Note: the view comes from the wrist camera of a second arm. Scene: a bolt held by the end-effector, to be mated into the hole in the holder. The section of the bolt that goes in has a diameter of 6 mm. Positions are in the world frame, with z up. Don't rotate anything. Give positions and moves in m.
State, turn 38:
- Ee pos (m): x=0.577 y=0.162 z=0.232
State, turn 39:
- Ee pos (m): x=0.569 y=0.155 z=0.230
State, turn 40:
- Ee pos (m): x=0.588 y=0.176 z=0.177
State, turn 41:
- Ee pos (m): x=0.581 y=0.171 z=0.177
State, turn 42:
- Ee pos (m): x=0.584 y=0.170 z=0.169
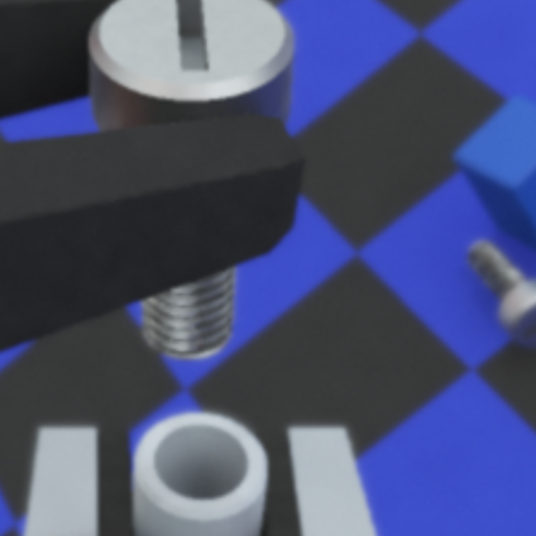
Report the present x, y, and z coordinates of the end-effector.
x=0.584 y=0.170 z=0.169
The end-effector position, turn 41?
x=0.581 y=0.171 z=0.177
